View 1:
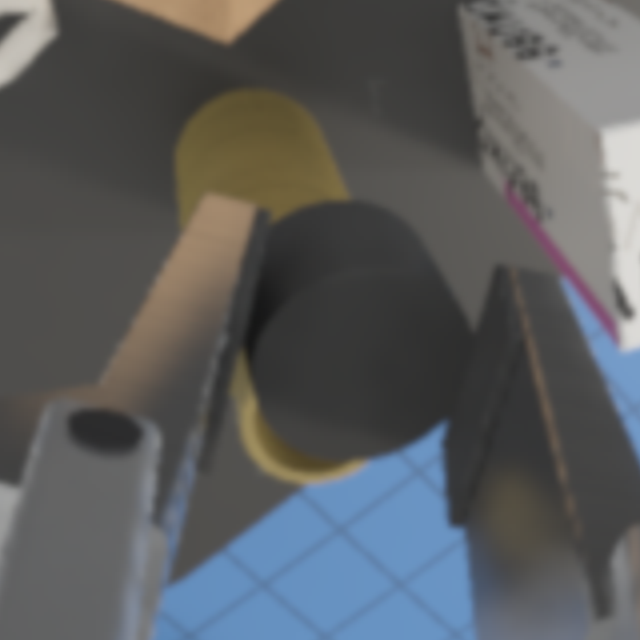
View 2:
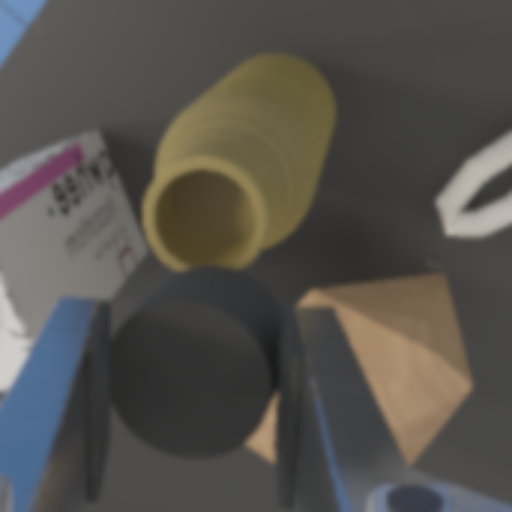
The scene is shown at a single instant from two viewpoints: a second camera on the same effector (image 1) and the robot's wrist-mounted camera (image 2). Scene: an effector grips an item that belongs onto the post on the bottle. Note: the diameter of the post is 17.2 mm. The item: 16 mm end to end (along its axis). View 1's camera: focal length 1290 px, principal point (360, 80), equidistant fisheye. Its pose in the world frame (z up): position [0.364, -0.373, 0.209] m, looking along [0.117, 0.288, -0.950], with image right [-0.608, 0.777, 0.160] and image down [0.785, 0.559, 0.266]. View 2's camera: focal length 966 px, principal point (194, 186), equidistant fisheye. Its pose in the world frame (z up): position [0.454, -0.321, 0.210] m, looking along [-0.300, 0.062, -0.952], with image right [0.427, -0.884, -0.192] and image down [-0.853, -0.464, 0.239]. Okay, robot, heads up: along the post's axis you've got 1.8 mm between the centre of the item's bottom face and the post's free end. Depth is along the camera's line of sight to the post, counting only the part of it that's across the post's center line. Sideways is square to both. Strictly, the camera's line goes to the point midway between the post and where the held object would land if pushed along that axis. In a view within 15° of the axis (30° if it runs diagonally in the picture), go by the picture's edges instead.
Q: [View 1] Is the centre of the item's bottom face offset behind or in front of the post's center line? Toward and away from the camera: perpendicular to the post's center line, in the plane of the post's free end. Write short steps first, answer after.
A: View 1: leading end at (333, 292), post at (317, 420)
View 2: leading end at (215, 339), post at (204, 220)
Let g be the gap along the axis, d the offset away from view 1's camera, and s the offset to the right in view 1
s ≈ 5.5 mm
In view 1 it looks -12.5 mm out along the axis: 0.52 g + 0.85 d - 0.03 s = -12.5
In view 2 it looks 12.7 mm out along the axis: 0.33 g - 0.5 d + 0.8 s = 12.7
Solving: g = 1.6 mm, d = -15.5 mm
So: In front
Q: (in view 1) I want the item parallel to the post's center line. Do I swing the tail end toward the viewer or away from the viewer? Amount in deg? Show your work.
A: If it were straight, the item would be seen about 26° from end-on
It's seen about 30° from end-on
Its tail end leans 30 - 26 = 4° away from the viewer, so its leading end points toward the viewer
So: 4° toward
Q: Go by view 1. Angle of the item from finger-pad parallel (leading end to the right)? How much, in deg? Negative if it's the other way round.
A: -14
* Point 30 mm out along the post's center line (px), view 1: (361, 586)
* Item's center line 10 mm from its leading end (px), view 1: (353, 339)
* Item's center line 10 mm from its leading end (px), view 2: (197, 365)
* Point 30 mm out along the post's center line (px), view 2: (152, 297)
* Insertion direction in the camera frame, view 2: [0.19, -0.24, 0.95]
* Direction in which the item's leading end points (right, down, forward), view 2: [0.25, -0.20, 0.95]
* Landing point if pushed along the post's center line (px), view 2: (217, 334)
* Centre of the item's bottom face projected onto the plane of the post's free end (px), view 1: (331, 285)
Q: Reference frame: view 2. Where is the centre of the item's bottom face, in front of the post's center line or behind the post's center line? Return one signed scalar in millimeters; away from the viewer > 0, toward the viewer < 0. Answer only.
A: +13.9
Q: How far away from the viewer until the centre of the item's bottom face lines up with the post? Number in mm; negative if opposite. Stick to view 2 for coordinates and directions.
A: -13.9
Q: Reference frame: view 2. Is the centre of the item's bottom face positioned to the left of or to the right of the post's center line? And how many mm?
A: 8.9 mm right
